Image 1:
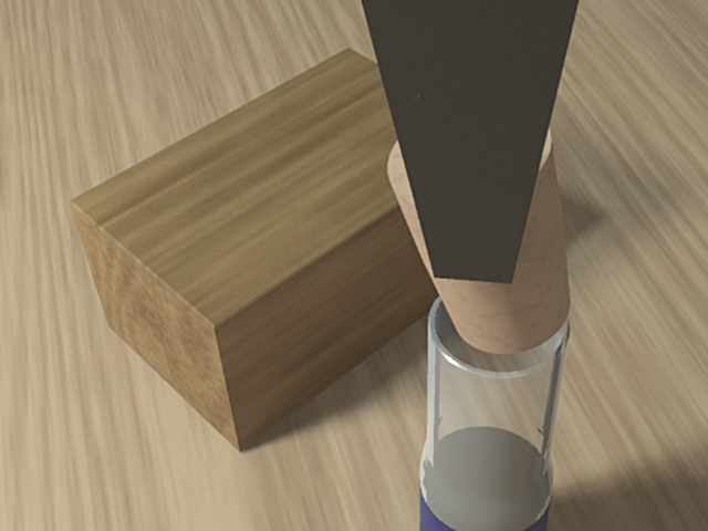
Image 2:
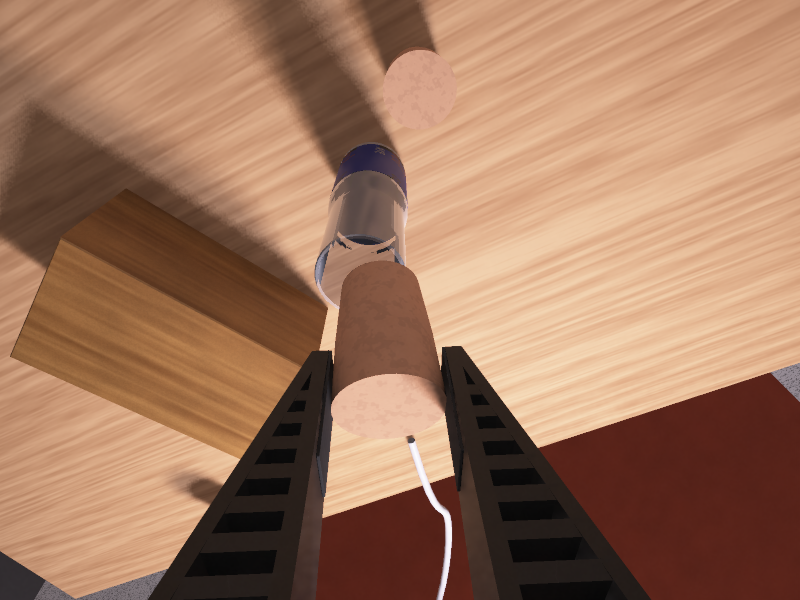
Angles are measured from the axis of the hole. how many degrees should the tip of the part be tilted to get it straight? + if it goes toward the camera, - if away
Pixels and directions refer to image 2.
-13°
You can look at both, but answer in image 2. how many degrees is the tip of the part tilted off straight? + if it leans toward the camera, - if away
+13°
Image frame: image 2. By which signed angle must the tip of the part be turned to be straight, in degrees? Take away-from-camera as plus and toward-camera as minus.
+13°
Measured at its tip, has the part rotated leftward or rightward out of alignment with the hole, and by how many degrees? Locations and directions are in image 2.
Leftward, 5°
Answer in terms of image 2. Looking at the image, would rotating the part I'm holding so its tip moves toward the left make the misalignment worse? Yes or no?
Yes
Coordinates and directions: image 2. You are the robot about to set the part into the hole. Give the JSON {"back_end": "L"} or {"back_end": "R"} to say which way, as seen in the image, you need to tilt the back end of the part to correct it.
{"back_end": "L"}
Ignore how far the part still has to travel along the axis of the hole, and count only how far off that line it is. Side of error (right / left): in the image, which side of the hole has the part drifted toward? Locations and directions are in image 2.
Right
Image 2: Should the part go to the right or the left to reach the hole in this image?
The left
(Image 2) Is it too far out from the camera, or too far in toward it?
Too far in toward the camera, 2.9 mm.
